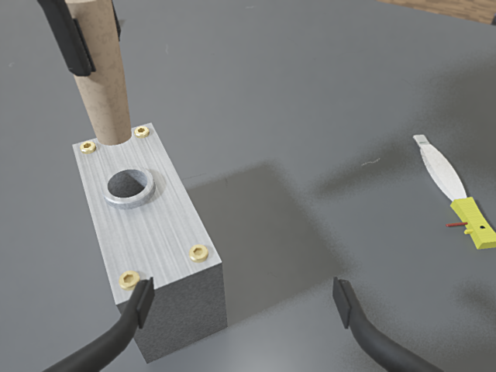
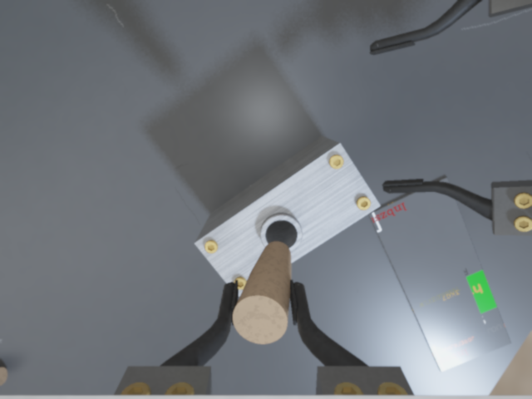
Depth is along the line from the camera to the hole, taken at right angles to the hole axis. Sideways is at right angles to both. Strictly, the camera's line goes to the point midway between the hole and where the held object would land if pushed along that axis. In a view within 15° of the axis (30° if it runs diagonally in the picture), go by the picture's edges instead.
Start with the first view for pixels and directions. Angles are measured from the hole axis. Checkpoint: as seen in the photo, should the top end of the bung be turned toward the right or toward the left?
left
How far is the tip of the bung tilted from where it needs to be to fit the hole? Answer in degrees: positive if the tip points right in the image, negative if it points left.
-3°
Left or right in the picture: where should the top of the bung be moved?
Left
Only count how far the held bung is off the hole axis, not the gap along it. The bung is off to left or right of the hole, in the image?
Right
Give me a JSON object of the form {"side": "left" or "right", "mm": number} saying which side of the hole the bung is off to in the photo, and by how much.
{"side": "right", "mm": 0.7}
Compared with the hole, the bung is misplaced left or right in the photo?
Right
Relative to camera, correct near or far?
Near
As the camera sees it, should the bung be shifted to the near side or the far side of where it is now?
the near side
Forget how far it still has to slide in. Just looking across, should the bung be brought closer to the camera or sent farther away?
closer
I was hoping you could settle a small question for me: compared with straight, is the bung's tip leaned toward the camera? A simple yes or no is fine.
Yes
